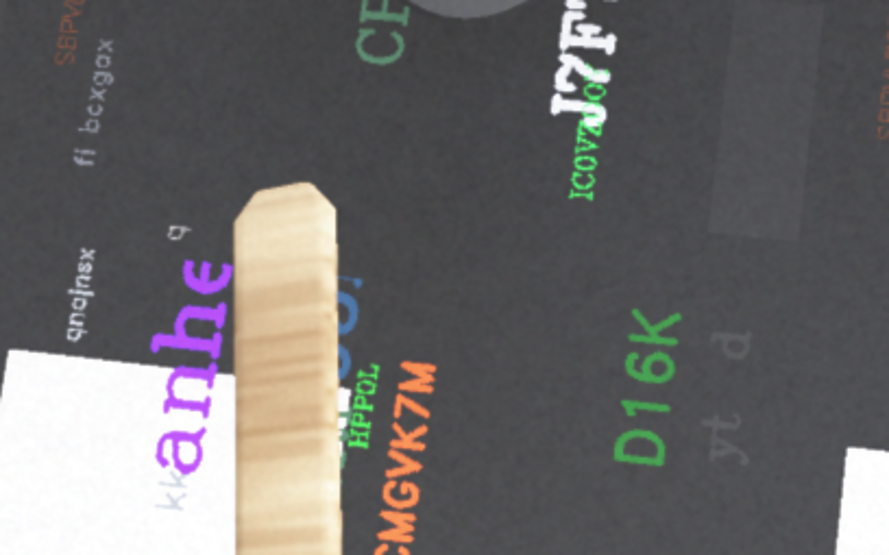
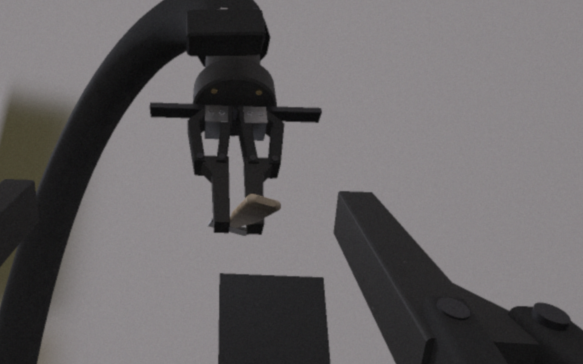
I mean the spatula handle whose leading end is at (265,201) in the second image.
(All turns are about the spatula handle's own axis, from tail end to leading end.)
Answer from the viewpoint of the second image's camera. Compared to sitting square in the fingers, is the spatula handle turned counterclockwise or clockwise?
Clockwise

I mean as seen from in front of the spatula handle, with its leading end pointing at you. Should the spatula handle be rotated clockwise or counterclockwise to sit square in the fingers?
Counterclockwise
